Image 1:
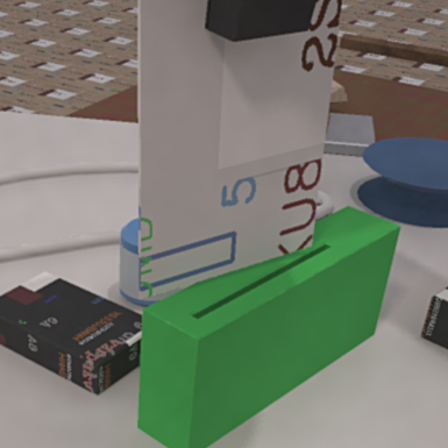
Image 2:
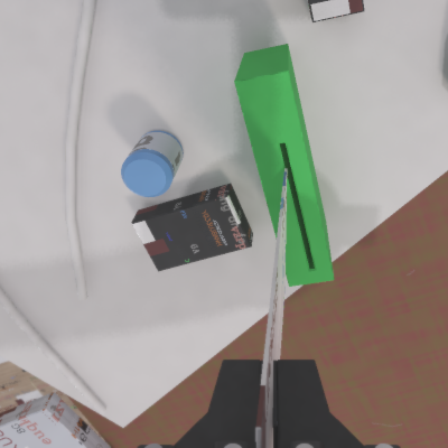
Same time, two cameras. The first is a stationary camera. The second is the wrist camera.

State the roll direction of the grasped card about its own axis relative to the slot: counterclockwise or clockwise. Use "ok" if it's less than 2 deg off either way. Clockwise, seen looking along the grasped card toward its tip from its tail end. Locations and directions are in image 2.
clockwise
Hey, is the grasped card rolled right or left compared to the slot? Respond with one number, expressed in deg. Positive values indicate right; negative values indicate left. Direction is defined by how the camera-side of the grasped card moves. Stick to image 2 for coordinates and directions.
12.8
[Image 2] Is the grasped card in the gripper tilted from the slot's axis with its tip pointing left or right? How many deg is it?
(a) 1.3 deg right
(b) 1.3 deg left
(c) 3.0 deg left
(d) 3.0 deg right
d
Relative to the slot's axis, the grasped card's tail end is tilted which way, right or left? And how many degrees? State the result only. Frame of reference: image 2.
3.0 deg left
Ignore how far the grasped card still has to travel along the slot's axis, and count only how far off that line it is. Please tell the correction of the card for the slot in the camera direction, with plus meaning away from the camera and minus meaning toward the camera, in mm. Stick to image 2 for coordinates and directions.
-8.2 mm
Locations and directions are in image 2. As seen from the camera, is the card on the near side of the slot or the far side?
far
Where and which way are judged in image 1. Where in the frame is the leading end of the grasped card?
(229, 271)
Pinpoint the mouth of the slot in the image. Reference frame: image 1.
(266, 276)
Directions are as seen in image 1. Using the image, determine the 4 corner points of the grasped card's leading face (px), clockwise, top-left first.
(143, 297), (305, 246), (307, 247), (145, 298)
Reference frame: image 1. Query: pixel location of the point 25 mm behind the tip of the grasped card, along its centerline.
(235, 176)
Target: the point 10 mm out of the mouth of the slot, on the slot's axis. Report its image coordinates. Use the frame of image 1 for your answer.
(271, 241)
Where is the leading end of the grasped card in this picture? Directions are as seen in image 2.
(284, 232)
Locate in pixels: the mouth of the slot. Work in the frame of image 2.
(298, 210)
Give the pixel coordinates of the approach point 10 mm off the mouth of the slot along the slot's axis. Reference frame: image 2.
(298, 227)
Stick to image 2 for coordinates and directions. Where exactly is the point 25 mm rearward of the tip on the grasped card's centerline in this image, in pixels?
(280, 282)
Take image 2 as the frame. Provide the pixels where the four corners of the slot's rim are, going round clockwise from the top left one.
(279, 145), (285, 144), (314, 268), (309, 269)
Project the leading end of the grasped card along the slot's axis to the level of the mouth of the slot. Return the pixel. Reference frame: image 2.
(284, 229)
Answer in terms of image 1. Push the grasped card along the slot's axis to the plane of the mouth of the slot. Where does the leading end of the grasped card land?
(228, 276)
